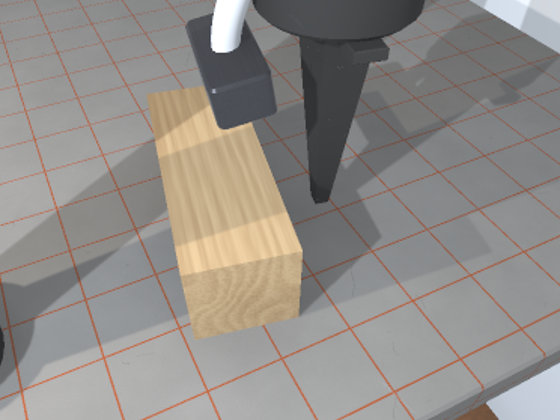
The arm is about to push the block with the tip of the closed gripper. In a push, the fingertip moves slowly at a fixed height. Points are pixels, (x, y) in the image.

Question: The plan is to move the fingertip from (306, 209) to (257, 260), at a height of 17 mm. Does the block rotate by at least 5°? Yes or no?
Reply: Yes
